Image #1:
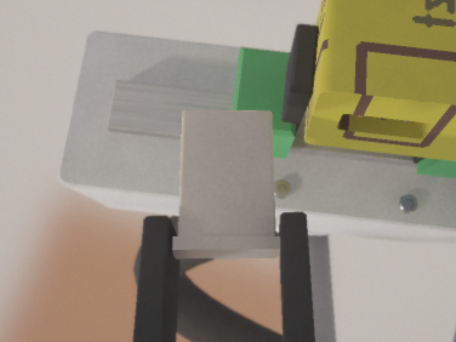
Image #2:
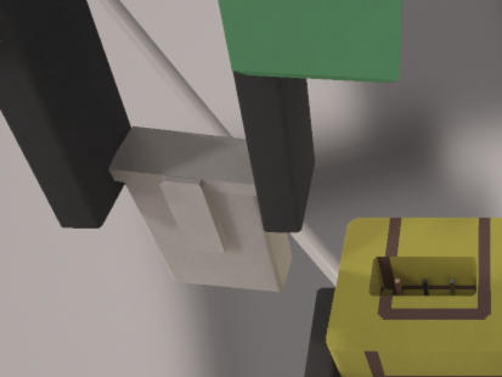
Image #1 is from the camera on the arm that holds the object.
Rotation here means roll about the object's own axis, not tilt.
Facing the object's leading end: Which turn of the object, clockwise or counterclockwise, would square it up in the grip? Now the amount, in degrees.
6° clockwise
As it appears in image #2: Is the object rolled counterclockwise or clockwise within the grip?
clockwise
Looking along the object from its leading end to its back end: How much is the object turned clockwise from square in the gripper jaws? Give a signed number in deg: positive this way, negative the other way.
-6
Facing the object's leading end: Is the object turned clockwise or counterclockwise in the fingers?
counterclockwise
